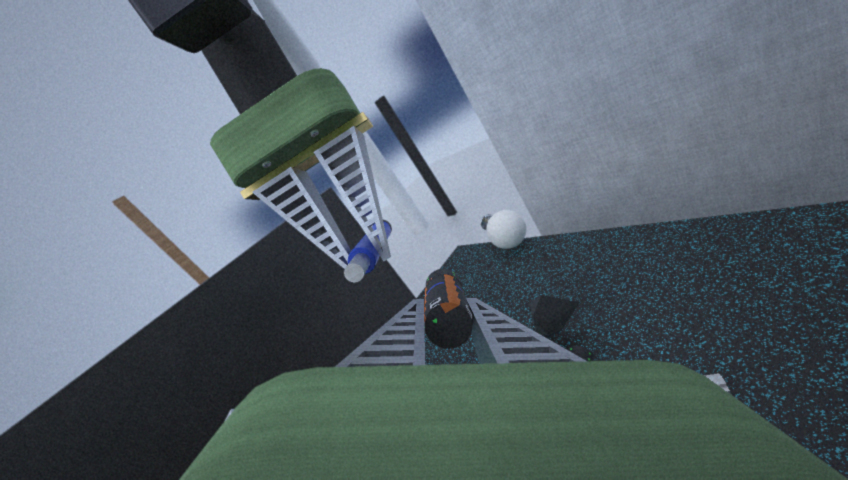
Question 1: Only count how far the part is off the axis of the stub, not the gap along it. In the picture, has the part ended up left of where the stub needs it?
No

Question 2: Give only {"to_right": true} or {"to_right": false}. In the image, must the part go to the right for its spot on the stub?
{"to_right": false}

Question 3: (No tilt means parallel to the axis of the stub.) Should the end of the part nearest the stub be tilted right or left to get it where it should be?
left

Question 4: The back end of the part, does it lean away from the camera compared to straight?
No
